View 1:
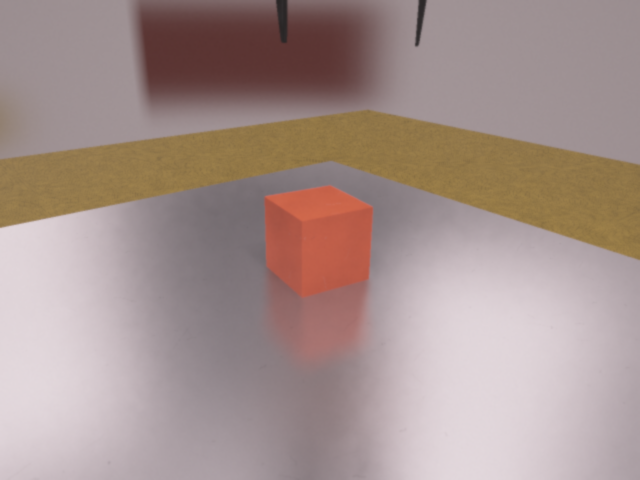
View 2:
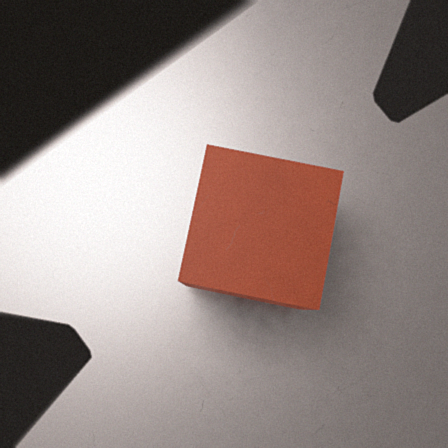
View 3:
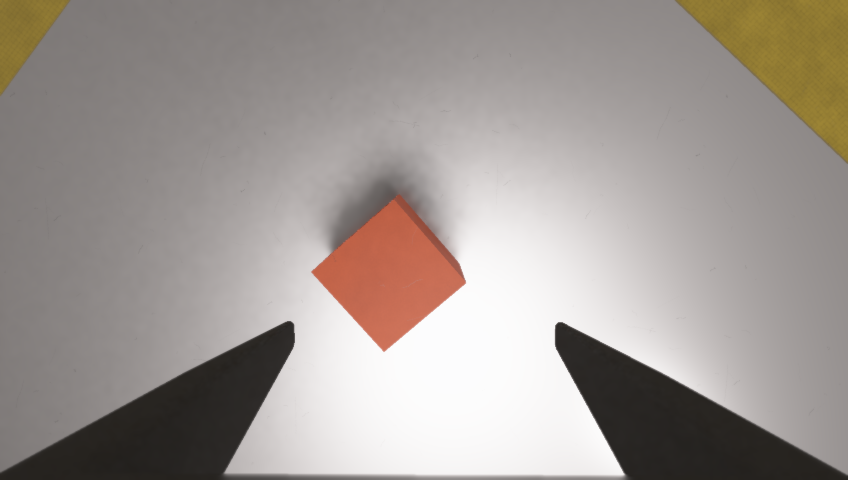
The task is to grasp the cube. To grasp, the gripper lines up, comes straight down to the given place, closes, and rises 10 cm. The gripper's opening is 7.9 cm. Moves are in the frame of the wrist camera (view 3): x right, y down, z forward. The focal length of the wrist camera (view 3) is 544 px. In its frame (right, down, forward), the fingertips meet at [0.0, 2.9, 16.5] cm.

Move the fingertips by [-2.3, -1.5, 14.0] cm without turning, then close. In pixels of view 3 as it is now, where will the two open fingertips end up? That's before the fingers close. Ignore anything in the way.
[313, 264] and [454, 265]

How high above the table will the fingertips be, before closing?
1.4 cm

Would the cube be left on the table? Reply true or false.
true

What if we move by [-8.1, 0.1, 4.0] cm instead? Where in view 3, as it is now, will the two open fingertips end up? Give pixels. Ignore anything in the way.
[104, 318] and [313, 319]

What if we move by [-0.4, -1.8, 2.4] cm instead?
[300, 270] and [526, 271]
